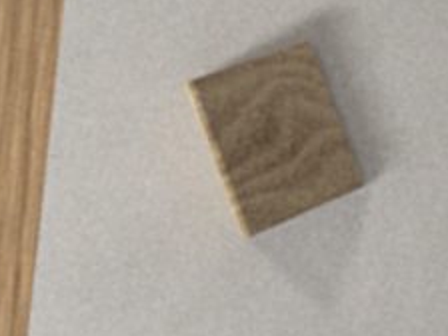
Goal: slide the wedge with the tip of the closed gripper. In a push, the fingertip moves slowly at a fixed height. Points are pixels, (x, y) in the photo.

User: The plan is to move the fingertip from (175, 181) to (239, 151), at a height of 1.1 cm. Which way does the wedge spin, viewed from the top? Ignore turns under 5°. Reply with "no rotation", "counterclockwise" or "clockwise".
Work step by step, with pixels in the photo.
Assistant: In the photo, it goes mostly right.
The center of mass is at (259, 141).
The push's line passes through the center of mass.
Pushing right, through the center of mass, slides it with almost no turn.
Answer: no rotation
